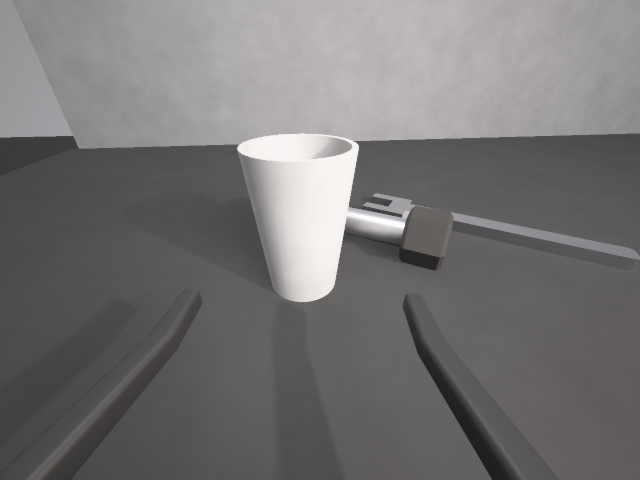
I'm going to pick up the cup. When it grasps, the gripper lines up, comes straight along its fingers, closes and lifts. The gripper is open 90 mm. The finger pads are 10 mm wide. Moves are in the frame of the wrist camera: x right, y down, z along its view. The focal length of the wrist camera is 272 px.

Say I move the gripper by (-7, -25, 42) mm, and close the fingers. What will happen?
A finger catches its edge, and pushes it aside.

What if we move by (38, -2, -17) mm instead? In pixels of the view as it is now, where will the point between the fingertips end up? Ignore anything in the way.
(397, 304)

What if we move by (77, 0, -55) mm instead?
(604, 348)

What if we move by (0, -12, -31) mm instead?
(295, 282)

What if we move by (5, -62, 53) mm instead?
(315, 184)

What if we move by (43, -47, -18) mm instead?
(412, 183)

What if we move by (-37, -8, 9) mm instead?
(224, 278)

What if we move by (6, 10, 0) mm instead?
(314, 321)
